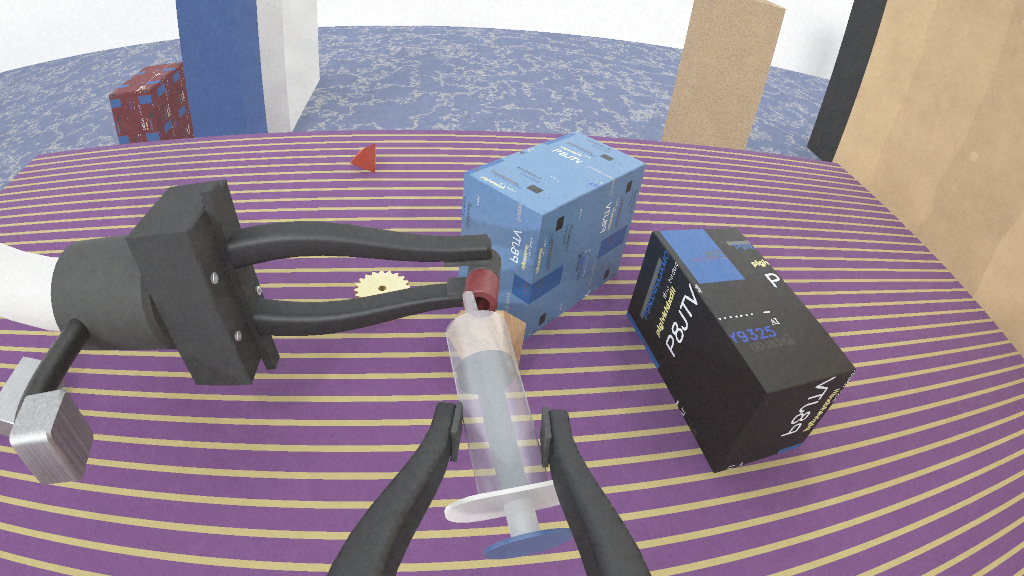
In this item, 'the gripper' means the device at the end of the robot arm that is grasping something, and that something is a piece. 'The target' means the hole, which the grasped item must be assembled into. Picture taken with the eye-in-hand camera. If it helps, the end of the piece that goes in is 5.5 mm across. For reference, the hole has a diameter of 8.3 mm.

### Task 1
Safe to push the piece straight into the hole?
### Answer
Not yet. Tilt the piece's tail end 17° to the left and 11° nearer to the camera, pivoting on its tip. Shift the piece 5.5 mm to the right and 5.3 mm further from the camera. Then slide it straight in.
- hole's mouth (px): [479, 304]
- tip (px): [467, 294]
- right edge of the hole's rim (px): [489, 306]
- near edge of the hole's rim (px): [481, 297]
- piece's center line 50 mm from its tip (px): [493, 403]
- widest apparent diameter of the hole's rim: 20 px
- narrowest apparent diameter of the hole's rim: 15 px
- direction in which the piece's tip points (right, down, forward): [-0.22, -0.76, 0.61]

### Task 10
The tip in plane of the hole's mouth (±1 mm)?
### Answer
yes
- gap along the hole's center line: 0.9 mm
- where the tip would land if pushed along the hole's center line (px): [468, 293]
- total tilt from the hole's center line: 20°
